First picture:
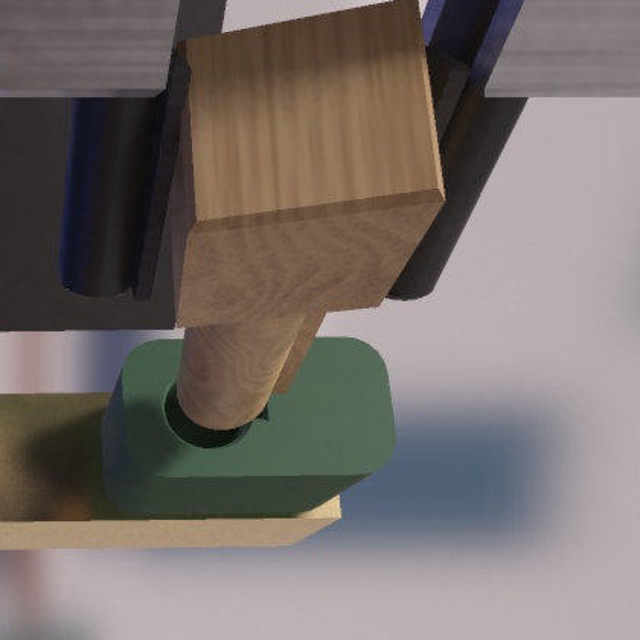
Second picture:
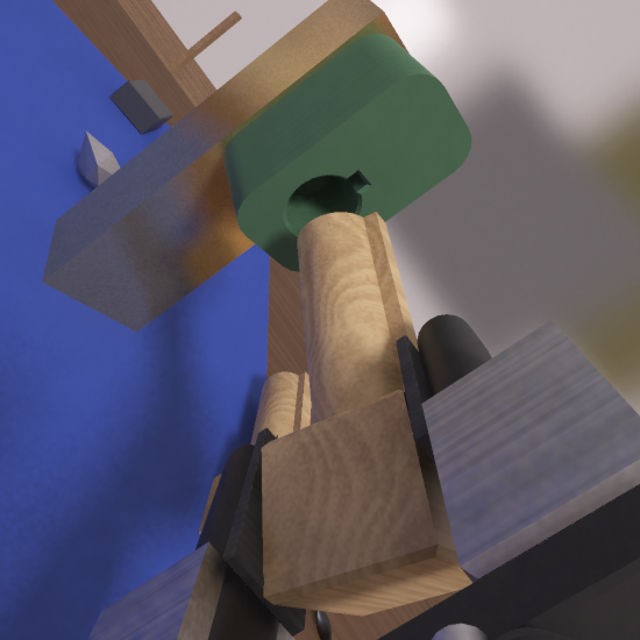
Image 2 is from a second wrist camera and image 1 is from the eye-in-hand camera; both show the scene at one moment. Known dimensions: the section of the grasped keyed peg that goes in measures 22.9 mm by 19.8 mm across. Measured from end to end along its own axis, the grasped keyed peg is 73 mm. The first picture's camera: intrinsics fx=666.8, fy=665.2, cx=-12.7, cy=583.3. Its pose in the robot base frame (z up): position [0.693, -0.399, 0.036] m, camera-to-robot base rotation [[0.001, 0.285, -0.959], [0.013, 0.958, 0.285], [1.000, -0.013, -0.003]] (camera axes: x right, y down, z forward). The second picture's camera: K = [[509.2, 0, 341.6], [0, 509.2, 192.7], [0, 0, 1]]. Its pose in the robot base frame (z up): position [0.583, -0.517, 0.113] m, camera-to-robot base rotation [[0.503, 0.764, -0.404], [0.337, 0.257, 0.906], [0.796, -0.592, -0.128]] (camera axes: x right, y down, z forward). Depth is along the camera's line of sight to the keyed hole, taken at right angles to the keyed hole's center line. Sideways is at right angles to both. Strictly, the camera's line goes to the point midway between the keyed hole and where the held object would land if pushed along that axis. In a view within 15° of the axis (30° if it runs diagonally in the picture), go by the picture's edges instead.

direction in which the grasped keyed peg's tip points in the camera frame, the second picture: [-0.13, -0.67, 0.73]
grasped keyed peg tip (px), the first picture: (221, 389)
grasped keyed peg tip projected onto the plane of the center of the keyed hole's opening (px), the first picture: (206, 411)
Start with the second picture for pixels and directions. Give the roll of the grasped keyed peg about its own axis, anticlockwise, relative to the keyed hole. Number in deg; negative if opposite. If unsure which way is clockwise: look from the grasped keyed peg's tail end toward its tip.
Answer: -1
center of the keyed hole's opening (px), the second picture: (323, 209)
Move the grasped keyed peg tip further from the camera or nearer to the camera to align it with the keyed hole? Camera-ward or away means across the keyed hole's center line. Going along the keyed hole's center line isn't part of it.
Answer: nearer
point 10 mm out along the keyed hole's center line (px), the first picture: (222, 387)
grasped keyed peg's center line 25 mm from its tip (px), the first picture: (239, 329)
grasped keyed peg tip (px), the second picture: (335, 236)
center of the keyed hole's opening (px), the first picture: (208, 407)
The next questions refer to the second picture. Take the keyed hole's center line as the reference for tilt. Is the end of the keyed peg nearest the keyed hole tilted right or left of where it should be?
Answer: right
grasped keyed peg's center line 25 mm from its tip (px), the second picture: (349, 320)
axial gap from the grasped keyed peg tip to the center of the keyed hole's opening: 10.7 mm
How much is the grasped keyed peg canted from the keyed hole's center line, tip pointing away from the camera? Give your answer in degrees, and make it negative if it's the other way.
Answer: -3
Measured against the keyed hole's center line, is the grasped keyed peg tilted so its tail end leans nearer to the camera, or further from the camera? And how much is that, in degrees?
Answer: 3° further
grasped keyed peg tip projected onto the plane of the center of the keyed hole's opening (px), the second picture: (324, 212)
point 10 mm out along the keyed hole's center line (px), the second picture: (333, 232)
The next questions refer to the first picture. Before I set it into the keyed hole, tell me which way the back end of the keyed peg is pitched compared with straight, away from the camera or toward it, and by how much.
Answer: Toward the camera by 7°
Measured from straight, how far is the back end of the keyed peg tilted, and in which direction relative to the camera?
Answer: 7°, toward the camera
